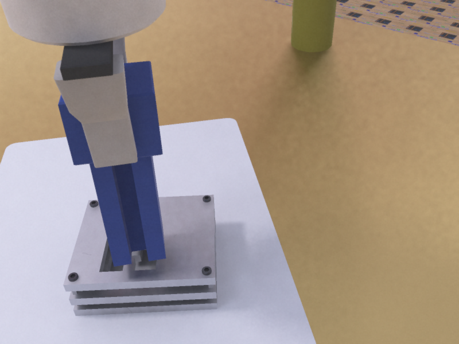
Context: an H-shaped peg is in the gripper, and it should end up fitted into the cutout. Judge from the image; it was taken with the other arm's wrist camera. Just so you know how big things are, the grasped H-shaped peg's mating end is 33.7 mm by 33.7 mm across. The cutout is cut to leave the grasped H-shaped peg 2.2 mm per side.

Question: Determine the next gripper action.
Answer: Tilt the H-shaped peg's tail end 5 deg to the near side, pivoting on its bottom. Roll it 9 deg clockwise, as seen from its tail end. Shift the H-shaped peg 6 mm left and 9 mm to the far side. Then slide it straight in.

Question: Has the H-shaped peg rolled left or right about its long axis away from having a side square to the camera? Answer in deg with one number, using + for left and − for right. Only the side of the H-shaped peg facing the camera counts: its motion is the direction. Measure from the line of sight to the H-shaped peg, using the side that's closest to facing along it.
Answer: 6

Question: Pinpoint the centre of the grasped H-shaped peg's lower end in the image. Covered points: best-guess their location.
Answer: [139, 246]

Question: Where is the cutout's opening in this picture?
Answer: [131, 249]

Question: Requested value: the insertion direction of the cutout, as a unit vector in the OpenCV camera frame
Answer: [0.02, 0.78, 0.62]

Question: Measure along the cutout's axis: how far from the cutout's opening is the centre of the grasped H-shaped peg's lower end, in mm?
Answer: 10 mm

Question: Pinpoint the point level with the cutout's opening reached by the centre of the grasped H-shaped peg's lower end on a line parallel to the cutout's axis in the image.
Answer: [141, 256]
